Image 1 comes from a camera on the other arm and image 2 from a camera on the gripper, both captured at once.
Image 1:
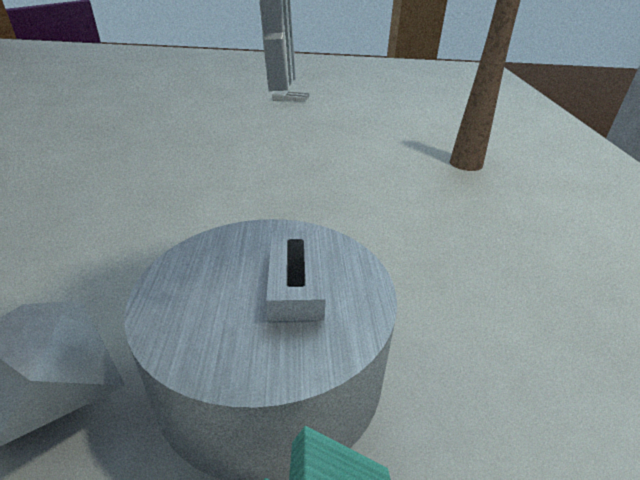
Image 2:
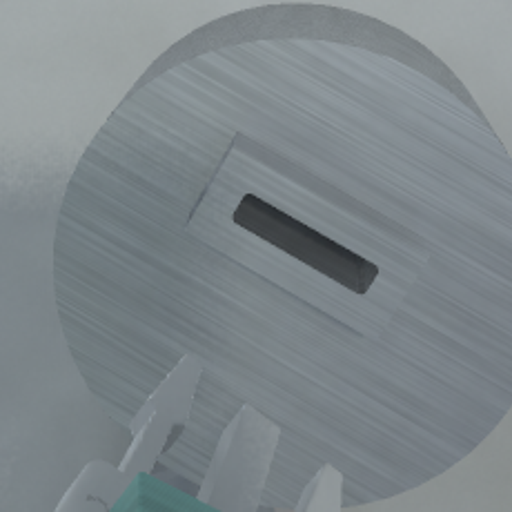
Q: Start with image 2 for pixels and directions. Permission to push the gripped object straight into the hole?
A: No. Swing the gripped object's back end 8° right, pivoting on its tip. Turn it 5° counterclockwise, as seen from its back end. Move the gripped object 5.4 mm right and 0.7 mm towards the camera. Then push it straight in.
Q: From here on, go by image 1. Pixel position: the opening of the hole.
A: (295, 261)
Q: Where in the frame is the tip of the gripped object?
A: (283, 84)
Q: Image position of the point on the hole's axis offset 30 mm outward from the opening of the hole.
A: (295, 179)
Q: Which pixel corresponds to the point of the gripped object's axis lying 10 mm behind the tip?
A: (279, 42)
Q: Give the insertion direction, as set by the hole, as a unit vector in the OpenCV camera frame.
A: [-0.03, 0.82, 0.57]
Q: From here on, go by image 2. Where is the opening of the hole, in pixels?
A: (305, 244)
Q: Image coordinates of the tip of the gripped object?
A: (252, 428)
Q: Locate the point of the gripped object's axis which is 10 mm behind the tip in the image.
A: (234, 479)
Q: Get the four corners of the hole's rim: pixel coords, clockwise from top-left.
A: (246, 190), (381, 268), (363, 297), (229, 219)
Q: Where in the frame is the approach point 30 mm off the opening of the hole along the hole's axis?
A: (302, 326)
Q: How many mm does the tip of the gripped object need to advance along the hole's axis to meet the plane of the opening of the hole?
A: 55.4 mm
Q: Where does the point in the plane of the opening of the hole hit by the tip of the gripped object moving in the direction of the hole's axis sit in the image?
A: (272, 244)
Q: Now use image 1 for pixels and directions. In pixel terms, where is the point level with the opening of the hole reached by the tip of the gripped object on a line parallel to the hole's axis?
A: (287, 253)
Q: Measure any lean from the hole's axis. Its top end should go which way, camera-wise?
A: Toward the camera.
